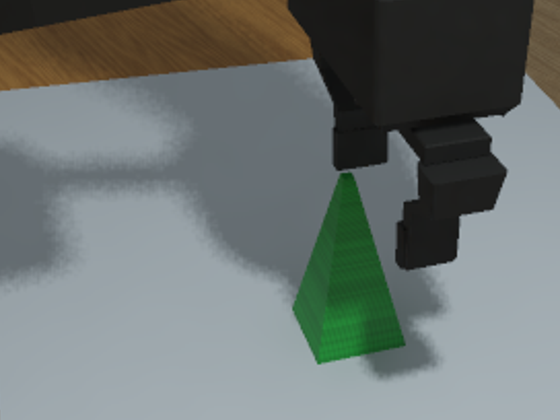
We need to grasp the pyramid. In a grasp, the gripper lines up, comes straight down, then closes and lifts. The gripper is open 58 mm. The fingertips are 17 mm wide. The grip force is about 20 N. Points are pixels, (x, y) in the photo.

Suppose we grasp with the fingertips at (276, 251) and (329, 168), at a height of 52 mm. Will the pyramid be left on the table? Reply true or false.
true
